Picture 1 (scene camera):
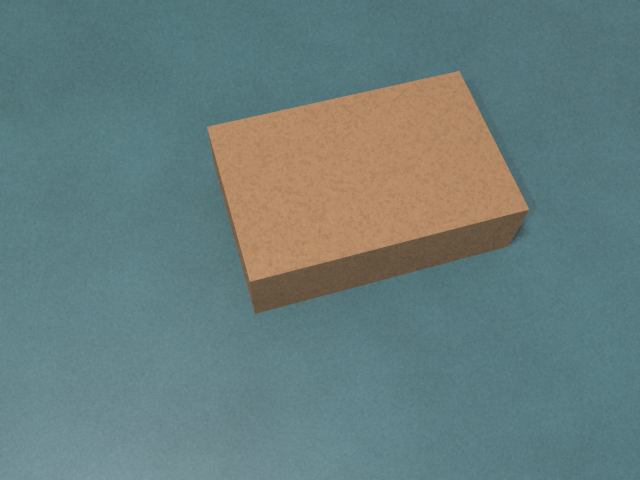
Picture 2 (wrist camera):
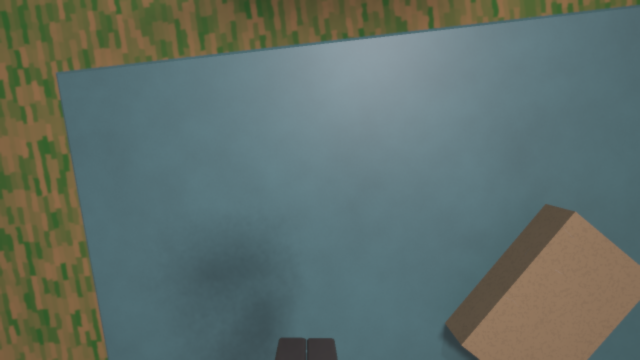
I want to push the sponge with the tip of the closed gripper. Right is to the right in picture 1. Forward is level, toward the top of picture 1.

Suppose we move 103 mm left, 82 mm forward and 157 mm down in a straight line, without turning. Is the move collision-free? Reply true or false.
false
